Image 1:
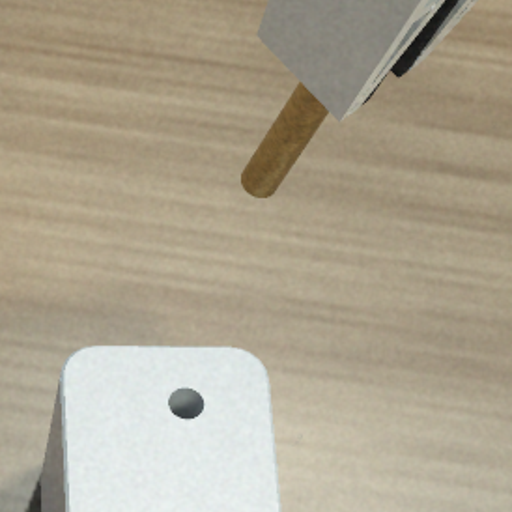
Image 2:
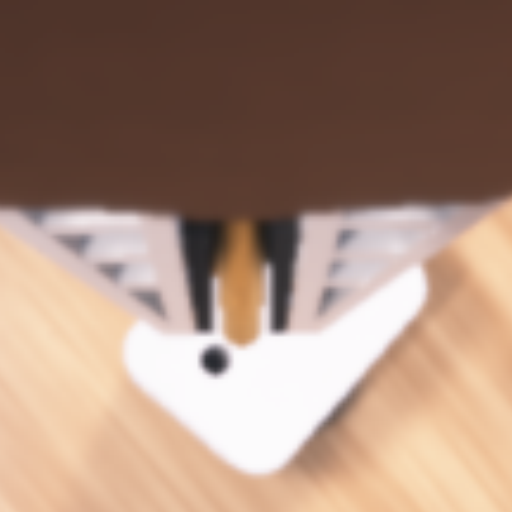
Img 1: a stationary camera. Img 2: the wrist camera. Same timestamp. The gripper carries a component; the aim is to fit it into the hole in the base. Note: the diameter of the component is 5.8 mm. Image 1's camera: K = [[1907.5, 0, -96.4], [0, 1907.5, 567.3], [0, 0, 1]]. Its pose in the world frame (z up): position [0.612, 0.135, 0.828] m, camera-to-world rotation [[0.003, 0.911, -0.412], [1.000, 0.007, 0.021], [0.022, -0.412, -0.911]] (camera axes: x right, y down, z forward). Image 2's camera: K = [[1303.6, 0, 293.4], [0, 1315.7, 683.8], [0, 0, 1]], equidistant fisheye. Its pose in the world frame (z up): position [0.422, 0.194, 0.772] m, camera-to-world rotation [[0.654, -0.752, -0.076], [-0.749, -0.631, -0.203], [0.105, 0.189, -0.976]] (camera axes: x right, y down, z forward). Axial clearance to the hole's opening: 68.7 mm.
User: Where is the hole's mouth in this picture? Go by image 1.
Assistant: (186, 403)

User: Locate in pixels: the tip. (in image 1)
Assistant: (257, 183)

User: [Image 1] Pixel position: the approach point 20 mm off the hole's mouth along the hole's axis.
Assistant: (204, 347)

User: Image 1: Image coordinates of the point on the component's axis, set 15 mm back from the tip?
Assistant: (293, 129)

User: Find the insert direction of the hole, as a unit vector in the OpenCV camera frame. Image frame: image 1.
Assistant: [-0.02, 0.41, 0.91]

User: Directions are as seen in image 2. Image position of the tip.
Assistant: (241, 329)

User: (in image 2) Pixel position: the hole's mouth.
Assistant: (215, 359)

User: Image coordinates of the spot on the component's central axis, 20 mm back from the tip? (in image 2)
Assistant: (241, 292)

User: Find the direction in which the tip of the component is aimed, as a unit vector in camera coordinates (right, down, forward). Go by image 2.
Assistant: [-0.04, -0.04, 1.00]

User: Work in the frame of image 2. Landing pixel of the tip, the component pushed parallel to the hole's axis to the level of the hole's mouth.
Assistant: (218, 357)

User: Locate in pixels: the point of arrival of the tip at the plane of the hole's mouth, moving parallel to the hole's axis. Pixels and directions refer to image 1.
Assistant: (186, 406)

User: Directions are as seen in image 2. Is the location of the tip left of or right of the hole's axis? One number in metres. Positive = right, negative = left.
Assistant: +0.0005

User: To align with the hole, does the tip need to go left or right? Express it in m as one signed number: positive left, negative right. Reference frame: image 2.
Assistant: +0.0005

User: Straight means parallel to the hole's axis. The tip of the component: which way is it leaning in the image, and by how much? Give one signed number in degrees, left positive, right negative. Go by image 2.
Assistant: -4°

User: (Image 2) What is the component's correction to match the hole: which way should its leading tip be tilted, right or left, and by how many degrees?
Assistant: Left, 4 degrees

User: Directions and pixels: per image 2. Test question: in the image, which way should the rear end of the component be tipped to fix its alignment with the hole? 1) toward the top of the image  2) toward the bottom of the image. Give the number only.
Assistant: 2

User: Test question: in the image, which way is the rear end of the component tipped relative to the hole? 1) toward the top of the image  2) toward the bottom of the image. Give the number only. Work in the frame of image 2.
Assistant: 1
